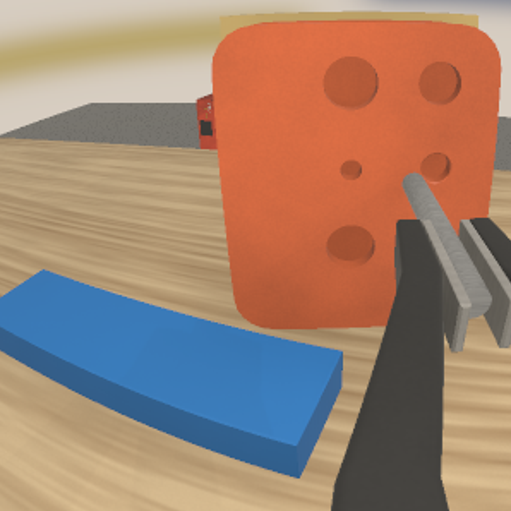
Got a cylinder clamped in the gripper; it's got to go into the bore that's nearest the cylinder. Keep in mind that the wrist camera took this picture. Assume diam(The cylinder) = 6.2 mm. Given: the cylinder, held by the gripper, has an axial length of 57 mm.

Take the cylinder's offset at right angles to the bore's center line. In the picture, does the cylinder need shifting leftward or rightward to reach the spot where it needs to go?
It needs shifting rightward.

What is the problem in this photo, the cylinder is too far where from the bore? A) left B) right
A

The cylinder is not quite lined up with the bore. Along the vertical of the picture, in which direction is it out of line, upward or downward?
Downward

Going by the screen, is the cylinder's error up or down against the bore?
The error is down on the screen.
